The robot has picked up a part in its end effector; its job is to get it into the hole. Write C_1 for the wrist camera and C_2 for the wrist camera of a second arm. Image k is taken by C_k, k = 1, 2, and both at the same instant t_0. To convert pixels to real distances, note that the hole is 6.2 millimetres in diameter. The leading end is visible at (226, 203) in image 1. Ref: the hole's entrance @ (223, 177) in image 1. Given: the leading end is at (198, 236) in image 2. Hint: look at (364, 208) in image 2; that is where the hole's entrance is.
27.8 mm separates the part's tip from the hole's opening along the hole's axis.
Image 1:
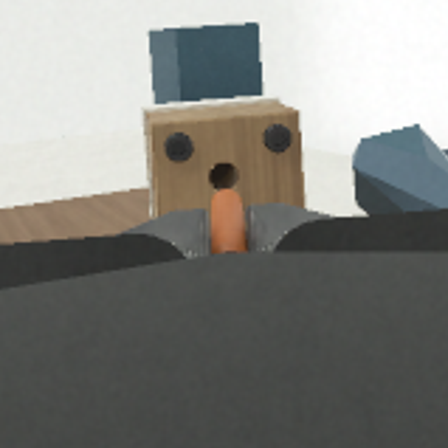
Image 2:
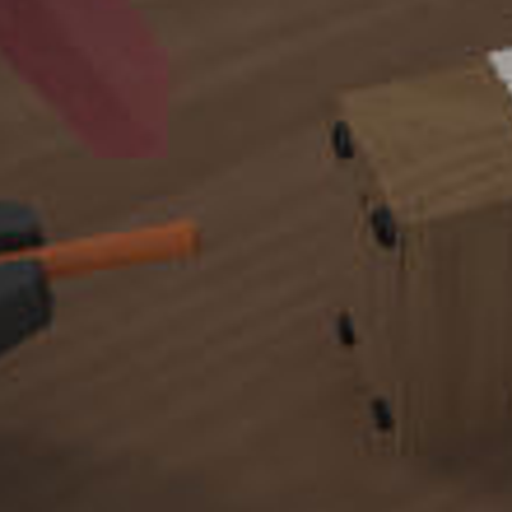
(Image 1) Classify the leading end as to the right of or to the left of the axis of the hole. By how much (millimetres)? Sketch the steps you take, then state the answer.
Leading end at (226, 203), hole at (223, 177)
Gap along the axis ≈ 27.8 mm
Pushed straight in, it lands at (210, 178)
Its miss has a component of 13.4 px left
Scale that way ≈ 4.64 px/mm
Offset = 13.4 / 4.64 = 2.9 mm
=> left, 2.9 mm
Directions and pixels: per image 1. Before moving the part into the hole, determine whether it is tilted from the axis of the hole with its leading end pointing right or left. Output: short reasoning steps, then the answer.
Leading end at (226, 203)
30 mm back along its center line: (229, 247)
If it were straight, that would be at (251, 241)
The difference has a component of 21.5 px left
At about 6.73 px/mm, that's 21.5 / 6.73 = 3.2 mm
Its tail end leans asin(3.2 / 30) = 6° that way, so its leading end points right
=> right
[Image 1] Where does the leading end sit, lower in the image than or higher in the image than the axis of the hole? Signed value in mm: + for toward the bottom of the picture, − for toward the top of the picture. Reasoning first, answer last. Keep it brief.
Leading end at (226, 203), hole at (223, 177)
Gap along the axis ≈ 27.8 mm
Pushed straight in, it lands at (210, 178)
Its miss has a component of 1.3 px toward the bottom of the picture
Scale that way ≈ 4.62 px/mm
Offset = 1.3 / 4.62 = 0.3 mm
=> 0.3
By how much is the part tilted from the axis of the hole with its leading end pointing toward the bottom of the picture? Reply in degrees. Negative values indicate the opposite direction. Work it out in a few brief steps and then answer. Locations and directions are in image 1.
Leading end at (226, 203)
30 mm back along its center line: (229, 247)
If it were straight, that would be at (251, 241)
The difference has a component of 5.0 px toward the bottom of the picture
At about 6.71 px/mm, that's 5.0 / 6.71 = 0.7 mm
Its tail end leans asin(0.7 / 30) = 1° that way, so its leading end points toward the top of the picture
=> -1
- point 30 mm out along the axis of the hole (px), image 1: (243, 203)
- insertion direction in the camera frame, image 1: [-0.18, -0.05, 0.98]
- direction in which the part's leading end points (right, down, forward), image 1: [-0.07, -0.07, 0.99]
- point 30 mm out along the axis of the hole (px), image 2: (189, 251)
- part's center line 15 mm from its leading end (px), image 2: (108, 252)
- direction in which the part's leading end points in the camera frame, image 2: [0.96, -0.17, 0.21]
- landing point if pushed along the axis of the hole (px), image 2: (359, 196)
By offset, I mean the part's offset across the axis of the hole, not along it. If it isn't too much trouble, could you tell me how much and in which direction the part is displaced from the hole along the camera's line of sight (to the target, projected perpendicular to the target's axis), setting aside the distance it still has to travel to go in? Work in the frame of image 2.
2.1 mm away from the camera
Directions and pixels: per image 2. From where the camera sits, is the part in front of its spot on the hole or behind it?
behind
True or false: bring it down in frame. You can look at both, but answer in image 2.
True
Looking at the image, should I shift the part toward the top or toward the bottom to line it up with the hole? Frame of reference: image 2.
Shift it toward the bottom of the image.
